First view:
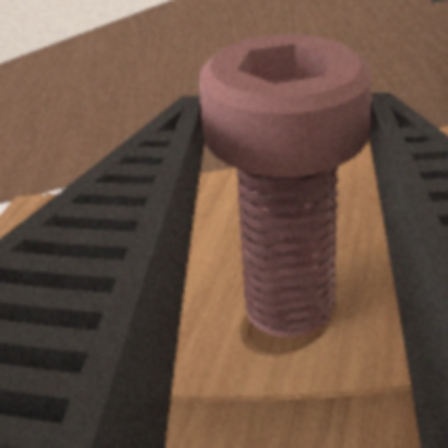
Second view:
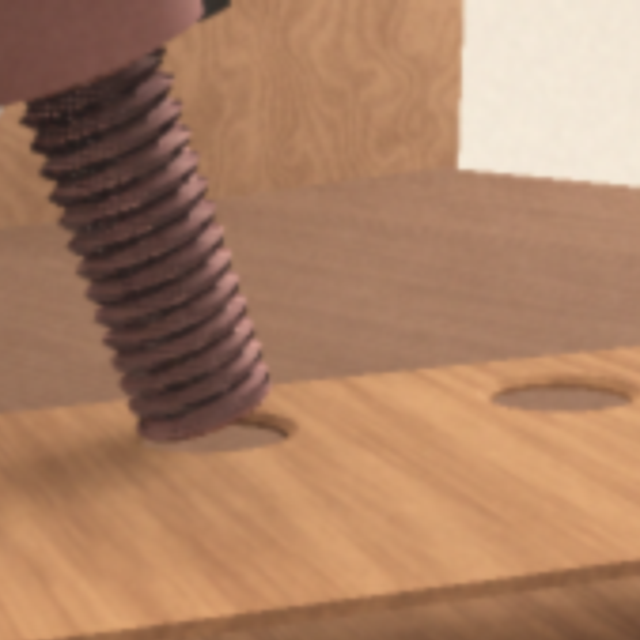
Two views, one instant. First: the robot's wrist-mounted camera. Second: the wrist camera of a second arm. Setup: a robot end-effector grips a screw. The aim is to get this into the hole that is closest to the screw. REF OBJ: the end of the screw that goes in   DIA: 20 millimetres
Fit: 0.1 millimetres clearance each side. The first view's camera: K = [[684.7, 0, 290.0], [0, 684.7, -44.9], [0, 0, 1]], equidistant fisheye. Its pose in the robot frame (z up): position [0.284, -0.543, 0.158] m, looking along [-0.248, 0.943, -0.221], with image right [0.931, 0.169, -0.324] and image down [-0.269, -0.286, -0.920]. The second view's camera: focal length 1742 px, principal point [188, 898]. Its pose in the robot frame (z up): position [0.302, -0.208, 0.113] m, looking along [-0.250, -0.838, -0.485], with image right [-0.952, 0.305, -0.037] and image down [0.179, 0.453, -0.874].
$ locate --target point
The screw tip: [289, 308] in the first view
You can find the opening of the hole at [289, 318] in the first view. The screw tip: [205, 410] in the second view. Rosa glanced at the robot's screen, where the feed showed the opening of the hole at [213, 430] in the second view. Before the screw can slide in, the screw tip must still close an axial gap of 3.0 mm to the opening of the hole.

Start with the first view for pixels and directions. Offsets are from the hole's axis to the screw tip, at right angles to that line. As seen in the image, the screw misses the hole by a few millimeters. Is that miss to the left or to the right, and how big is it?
To the right, 1 mm
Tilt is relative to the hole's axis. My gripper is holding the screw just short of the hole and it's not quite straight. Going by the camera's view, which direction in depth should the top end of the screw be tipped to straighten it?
Away from the camera
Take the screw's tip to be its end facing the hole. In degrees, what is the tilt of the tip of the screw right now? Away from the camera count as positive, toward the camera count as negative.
+7°
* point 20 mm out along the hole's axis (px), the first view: [257, 255]
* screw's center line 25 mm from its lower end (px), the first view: [288, 222]
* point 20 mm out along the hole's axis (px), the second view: [208, 278]
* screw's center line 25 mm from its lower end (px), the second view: [142, 231]
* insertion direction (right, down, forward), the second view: [0.04, 0.87, 0.49]
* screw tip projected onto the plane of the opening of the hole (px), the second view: [205, 432]
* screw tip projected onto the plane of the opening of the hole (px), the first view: [294, 317]
